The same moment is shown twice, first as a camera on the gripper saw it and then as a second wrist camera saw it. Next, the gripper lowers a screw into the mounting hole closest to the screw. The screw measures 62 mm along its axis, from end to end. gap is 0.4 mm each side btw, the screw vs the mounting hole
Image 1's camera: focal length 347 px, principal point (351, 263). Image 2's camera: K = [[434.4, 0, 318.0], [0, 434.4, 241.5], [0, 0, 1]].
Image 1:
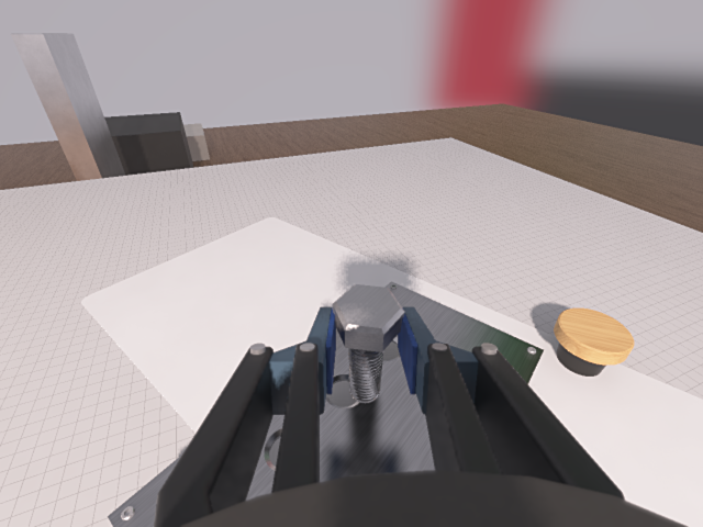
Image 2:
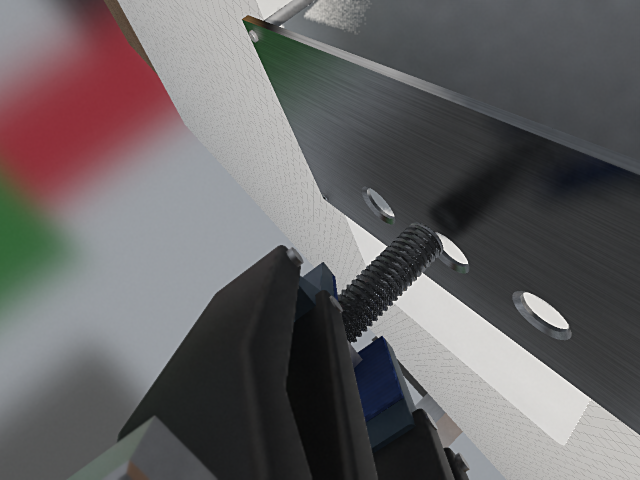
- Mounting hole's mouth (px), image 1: (343, 390)
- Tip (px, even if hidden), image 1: (364, 389)
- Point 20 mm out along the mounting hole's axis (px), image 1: (343, 364)
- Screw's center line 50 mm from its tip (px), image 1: (367, 324)
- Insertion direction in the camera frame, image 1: [0.00, 0.83, 0.55]
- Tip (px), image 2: (426, 238)
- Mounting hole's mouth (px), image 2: (447, 252)
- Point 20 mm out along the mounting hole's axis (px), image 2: (409, 287)
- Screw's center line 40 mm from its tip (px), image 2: (351, 312)
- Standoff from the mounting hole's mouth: 4 mm
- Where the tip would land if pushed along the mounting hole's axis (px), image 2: (434, 231)
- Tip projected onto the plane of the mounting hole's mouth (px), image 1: (364, 394)

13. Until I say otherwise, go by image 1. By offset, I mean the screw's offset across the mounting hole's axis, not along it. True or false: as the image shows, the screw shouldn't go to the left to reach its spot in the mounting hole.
False

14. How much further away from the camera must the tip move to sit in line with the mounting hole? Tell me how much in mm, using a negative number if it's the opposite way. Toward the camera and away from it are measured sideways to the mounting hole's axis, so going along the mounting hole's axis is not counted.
2

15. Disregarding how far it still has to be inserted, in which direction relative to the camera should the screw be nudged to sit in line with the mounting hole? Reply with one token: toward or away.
away

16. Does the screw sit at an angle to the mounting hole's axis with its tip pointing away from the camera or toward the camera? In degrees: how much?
Away, 6.5°

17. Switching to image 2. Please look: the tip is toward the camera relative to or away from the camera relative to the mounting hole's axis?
Toward

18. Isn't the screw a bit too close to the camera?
Yes
